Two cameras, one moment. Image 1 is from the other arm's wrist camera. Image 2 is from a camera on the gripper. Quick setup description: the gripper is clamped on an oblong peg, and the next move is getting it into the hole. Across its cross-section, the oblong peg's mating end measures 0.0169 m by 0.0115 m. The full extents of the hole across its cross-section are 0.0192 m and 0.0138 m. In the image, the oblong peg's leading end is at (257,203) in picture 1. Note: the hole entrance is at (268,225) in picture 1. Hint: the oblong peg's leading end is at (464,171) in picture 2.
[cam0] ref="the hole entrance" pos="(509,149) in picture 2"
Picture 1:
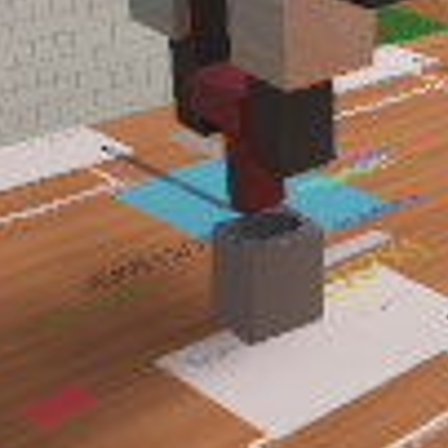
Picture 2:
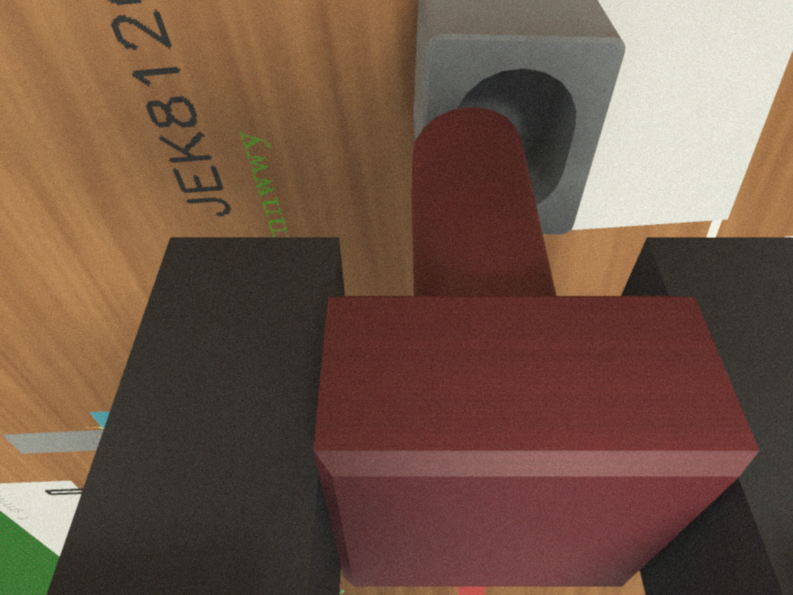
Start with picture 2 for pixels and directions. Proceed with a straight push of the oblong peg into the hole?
No. Swing the oblong peg's back end 4° toward the viewer, pivoting on its tip. Shift the oblong peg 5.3 mm to the right and 1.7 mm away from the viewer. Then push it straight in.
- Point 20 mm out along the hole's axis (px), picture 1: (268,159)
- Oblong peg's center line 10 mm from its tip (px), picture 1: (255,171)
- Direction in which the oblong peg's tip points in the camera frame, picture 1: [0.00, 0.91, 0.42]
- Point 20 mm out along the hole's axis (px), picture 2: (536,268)
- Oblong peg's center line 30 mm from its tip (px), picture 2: (492,416)
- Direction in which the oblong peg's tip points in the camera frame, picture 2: [0.00, -0.77, 0.64]
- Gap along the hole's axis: 4.7 mm
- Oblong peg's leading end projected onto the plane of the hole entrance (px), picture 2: (461,147)
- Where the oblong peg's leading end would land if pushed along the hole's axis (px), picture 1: (257,218)
